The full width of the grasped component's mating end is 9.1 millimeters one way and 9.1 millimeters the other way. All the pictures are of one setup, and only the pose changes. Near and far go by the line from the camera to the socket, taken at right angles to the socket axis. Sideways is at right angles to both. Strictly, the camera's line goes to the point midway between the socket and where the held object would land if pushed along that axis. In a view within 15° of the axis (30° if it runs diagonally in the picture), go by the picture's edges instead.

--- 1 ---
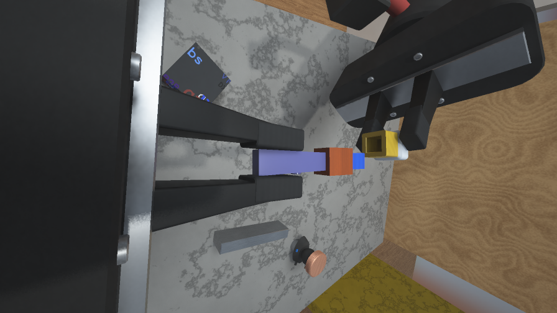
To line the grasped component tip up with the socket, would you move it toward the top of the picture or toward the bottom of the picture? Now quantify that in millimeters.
up, 11 mm
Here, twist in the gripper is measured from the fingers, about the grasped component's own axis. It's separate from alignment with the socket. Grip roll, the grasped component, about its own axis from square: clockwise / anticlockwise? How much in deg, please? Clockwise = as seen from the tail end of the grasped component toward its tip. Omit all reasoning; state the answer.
0 deg
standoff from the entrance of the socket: 12 mm

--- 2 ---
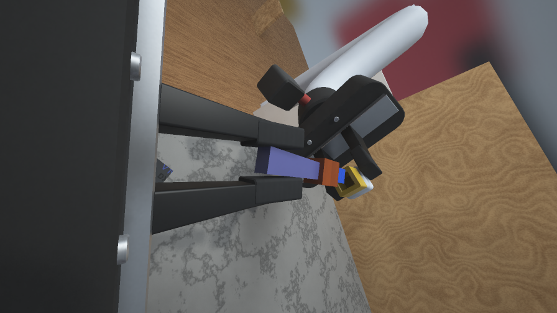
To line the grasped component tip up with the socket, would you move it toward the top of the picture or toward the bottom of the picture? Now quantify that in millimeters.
down, 3 mm
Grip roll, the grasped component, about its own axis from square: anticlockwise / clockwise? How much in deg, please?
0 deg
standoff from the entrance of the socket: 5 mm

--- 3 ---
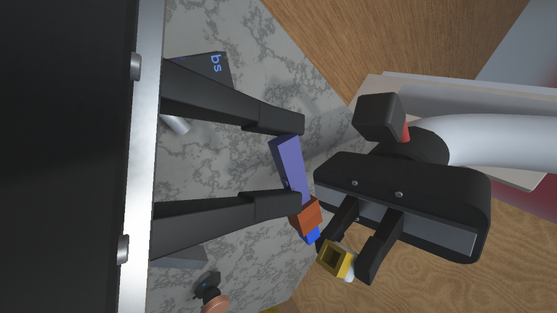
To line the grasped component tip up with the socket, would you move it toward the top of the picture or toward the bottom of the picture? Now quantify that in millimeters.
down, 6 mm
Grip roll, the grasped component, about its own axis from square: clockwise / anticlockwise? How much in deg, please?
clockwise, 28 deg
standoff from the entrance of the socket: 18 mm

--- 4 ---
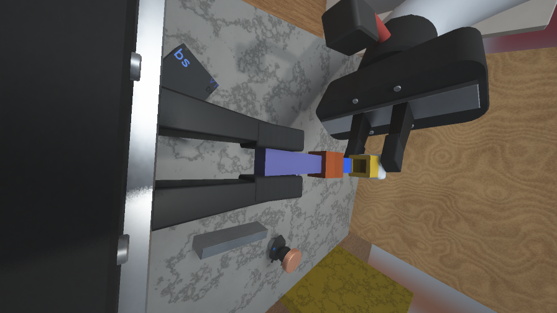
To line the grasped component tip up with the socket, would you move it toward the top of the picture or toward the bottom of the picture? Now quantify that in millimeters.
0 mm
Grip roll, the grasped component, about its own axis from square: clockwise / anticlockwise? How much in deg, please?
0 deg
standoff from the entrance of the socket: 18 mm

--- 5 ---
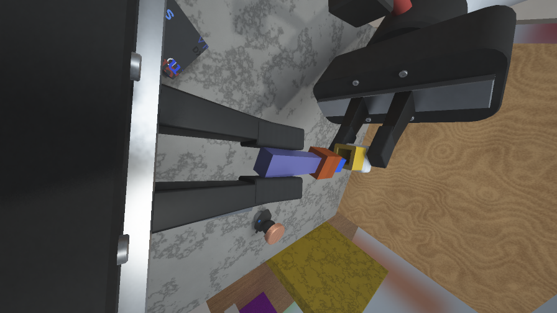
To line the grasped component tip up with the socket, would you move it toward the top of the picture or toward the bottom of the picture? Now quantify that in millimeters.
up, 5 mm
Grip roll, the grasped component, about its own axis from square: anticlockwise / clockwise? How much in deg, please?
clockwise, 27 deg
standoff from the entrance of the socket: 1 mm

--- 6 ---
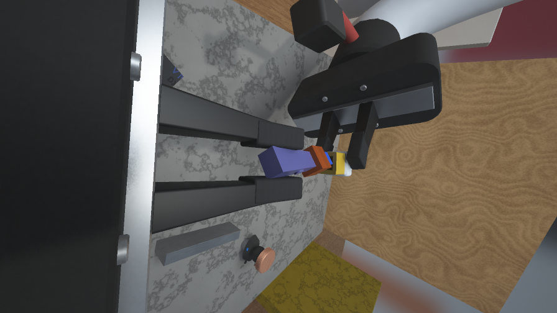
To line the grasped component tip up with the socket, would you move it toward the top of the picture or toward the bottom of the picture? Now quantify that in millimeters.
down, 1 mm
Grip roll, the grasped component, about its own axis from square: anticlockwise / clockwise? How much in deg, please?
anticlockwise, 27 deg
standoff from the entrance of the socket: 2 mm

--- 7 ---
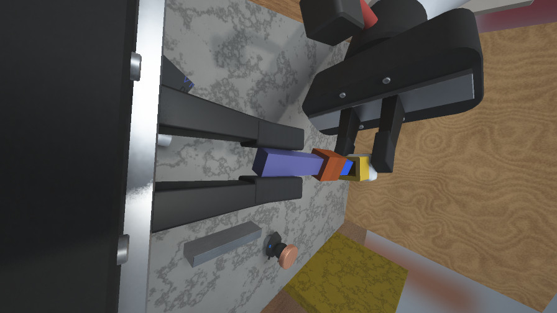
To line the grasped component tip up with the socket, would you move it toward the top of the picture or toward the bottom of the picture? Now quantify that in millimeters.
down, 2 mm
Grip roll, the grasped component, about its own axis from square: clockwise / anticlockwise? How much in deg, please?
clockwise, 24 deg
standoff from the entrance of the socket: 4 mm

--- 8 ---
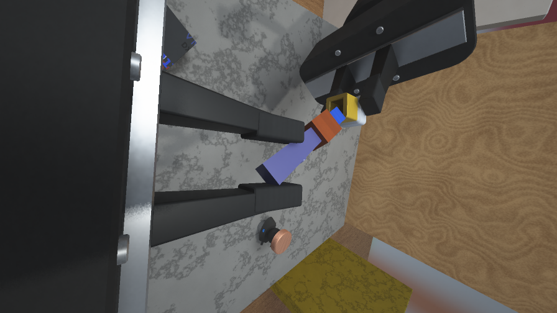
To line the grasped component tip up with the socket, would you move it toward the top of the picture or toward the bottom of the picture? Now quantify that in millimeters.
up, 5 mm
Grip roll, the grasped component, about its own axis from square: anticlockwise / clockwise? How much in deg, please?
anticlockwise, 23 deg
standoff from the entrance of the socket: 3 mm
